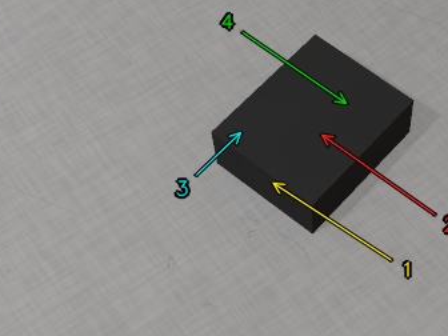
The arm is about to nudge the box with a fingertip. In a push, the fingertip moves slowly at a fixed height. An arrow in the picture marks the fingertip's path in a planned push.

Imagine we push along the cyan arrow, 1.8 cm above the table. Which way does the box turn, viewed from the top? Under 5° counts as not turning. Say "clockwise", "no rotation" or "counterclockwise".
clockwise
